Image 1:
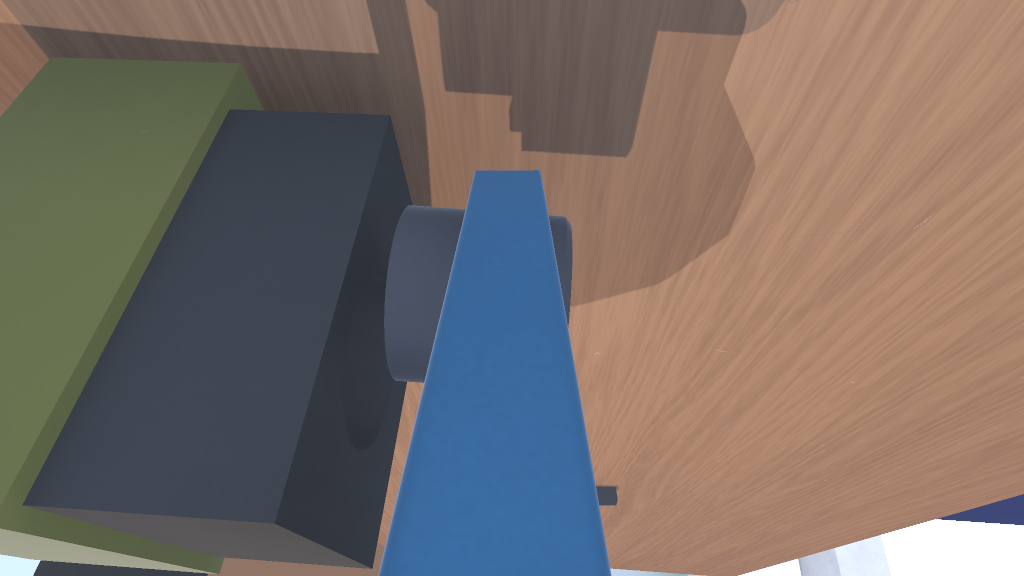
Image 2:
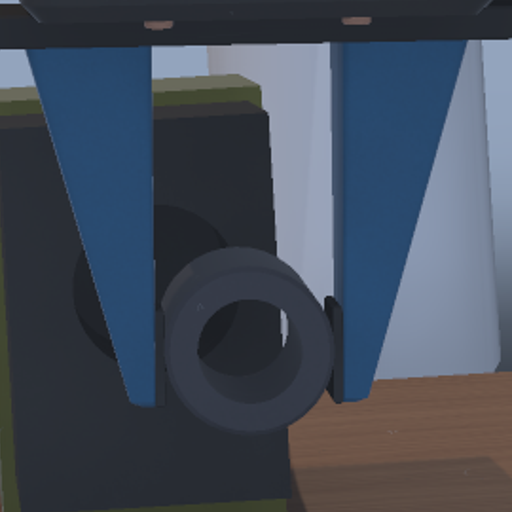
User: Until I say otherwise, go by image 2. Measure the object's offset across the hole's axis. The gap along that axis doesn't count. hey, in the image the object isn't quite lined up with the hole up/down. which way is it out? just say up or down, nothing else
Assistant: down
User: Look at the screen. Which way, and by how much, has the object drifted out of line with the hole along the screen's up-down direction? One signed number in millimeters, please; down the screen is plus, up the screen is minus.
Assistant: +6.2 mm
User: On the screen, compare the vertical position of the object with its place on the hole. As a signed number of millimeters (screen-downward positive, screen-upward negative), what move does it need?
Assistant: -6.2 mm
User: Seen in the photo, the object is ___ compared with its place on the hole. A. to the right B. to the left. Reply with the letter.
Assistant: A
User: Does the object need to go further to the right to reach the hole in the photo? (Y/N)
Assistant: N
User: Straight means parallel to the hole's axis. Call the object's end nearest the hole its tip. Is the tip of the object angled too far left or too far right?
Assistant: Too far right
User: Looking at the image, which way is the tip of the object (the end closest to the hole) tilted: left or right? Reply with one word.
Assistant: right
